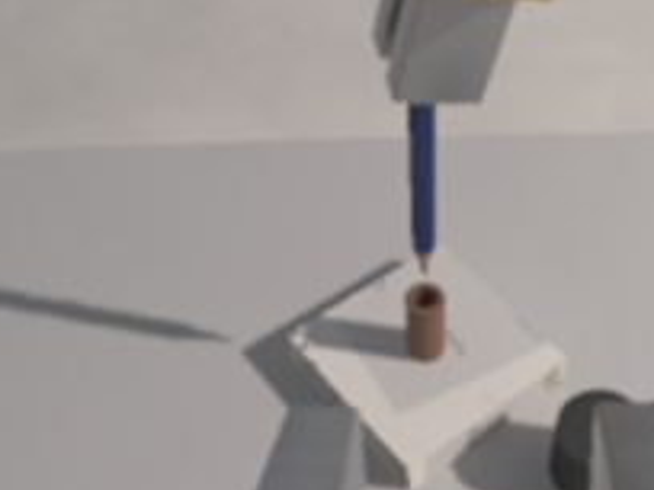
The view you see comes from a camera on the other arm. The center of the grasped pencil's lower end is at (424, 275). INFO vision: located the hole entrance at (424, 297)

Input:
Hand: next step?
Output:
It's lined up and straight, so slide it straight in.
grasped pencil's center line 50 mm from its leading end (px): (422, 150)
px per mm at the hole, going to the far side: 2.6
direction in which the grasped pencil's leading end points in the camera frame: [-0.01, 0.69, 0.72]
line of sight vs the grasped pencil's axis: 40°
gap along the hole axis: 10 mm
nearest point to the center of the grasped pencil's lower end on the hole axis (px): (424, 275)
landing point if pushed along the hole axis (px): (425, 297)
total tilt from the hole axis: 0°
